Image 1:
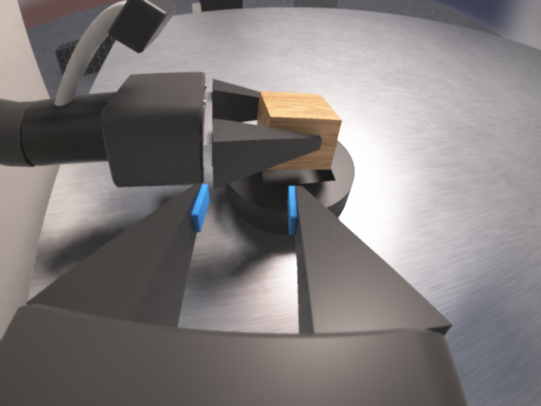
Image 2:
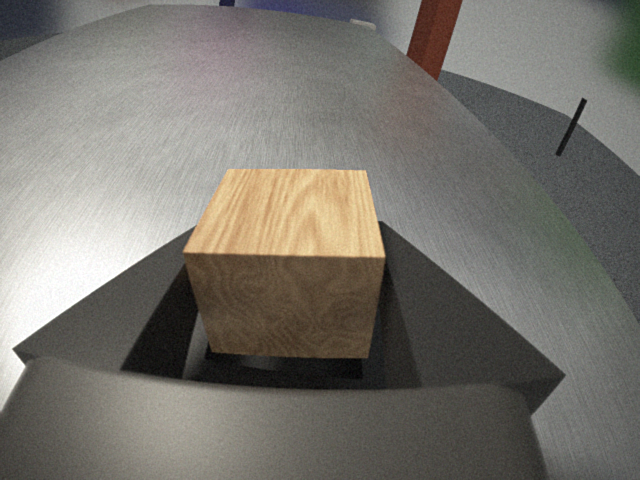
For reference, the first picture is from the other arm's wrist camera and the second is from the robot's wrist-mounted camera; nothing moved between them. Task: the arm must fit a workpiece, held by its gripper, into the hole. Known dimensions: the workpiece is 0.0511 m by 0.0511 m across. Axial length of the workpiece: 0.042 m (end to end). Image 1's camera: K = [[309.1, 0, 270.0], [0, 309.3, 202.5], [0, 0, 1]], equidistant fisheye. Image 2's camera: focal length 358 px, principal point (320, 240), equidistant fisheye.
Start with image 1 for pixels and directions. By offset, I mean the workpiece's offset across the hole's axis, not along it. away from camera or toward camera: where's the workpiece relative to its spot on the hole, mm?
toward camera, 1.4 mm
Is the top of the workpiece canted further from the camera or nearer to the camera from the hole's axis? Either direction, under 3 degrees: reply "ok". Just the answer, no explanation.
further
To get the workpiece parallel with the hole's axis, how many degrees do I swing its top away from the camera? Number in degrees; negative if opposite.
-11
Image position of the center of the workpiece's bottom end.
(291, 151)
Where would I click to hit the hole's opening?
(293, 159)
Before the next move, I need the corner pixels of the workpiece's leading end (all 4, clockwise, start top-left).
(255, 136), (312, 138), (330, 169), (264, 169)
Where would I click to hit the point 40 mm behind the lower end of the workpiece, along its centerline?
(298, 106)
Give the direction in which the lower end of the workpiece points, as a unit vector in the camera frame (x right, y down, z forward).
[-0.10, 0.77, 0.63]
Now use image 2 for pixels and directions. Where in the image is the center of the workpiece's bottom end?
(293, 301)
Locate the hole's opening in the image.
(290, 308)
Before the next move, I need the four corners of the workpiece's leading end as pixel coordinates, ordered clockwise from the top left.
(239, 257), (358, 260), (367, 358), (212, 352)
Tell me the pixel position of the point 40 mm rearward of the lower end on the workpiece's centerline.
(289, 208)
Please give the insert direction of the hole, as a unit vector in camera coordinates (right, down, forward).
[-0.18, 0.74, 0.65]
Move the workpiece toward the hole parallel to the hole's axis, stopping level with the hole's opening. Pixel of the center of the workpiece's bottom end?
(291, 315)
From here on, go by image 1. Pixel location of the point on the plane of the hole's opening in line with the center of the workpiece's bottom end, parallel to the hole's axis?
(290, 159)
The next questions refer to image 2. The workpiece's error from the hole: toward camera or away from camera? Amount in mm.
Toward camera, 3.1 mm.
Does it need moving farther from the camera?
Yes.
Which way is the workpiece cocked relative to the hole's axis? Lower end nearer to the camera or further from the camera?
nearer
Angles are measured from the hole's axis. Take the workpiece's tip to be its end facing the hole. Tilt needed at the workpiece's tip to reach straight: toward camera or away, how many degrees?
Away, 5°
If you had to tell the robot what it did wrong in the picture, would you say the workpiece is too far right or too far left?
I'd say it's too far right.
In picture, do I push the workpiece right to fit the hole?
No
